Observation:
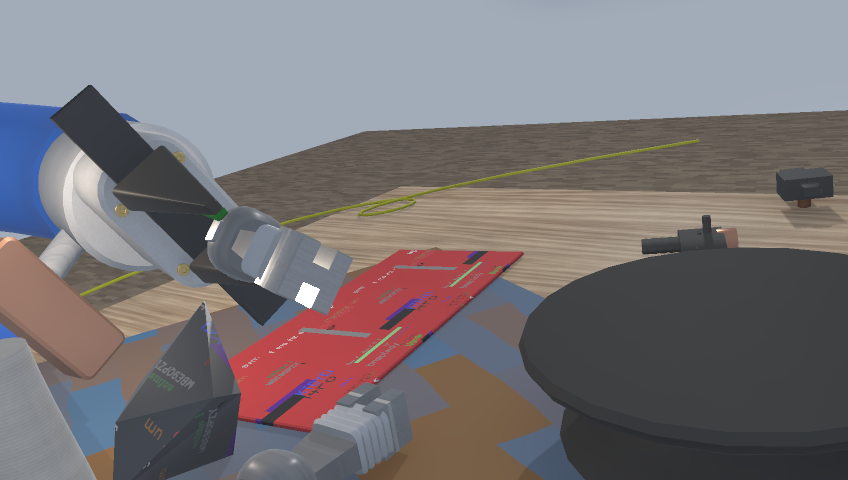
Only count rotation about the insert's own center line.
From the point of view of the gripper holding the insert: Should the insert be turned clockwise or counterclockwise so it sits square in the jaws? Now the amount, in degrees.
20° counterclockwise

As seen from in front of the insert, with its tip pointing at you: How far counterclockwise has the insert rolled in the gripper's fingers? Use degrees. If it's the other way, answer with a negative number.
20

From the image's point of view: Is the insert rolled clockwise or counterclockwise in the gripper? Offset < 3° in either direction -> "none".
counterclockwise

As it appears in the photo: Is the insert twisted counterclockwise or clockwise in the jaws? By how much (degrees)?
20° counterclockwise
